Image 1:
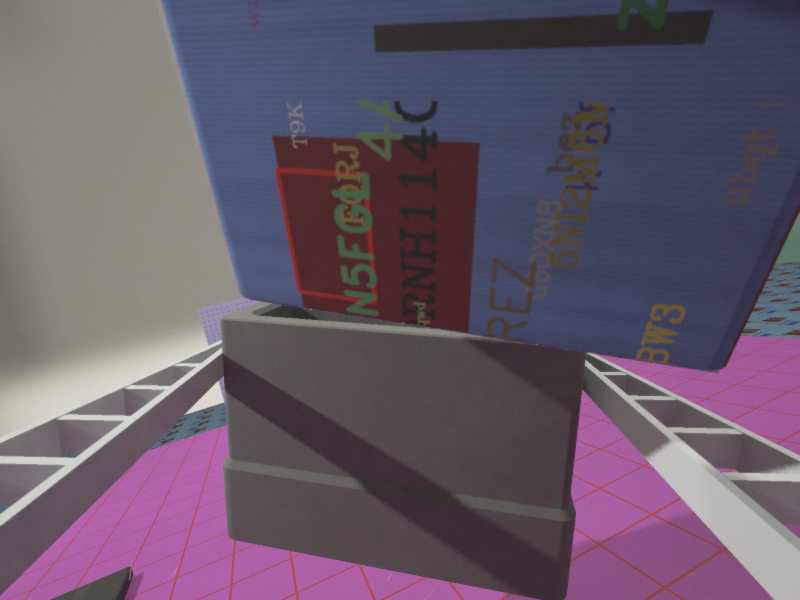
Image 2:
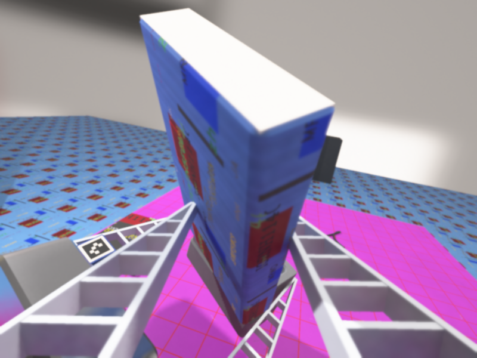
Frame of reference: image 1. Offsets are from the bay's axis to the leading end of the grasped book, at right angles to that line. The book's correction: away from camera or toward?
Away from the camera.

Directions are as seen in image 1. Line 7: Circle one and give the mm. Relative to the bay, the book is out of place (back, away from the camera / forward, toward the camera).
Forward, toward the camera, 37.5 mm

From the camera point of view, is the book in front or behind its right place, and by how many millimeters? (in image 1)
In front, 37.5 mm

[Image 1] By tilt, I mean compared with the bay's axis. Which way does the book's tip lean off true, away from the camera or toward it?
Away

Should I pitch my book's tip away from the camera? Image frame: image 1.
No.

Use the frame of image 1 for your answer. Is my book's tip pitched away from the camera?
Yes.

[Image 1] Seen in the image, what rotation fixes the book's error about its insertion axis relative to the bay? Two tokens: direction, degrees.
anticlockwise 6

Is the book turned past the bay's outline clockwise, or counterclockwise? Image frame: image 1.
clockwise

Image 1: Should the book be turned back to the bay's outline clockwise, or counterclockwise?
counterclockwise

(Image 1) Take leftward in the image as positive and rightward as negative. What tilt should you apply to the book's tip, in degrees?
2°

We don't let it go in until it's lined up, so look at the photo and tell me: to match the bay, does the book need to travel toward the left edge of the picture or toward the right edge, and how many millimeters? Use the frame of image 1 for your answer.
Toward the left edge, 10.7 mm

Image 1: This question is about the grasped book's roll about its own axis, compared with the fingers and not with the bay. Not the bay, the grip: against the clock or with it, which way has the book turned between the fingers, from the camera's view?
against

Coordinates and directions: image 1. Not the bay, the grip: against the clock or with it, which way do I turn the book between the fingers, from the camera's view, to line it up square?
with

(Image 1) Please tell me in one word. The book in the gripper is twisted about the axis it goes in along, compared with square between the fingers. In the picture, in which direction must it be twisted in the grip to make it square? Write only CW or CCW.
CW
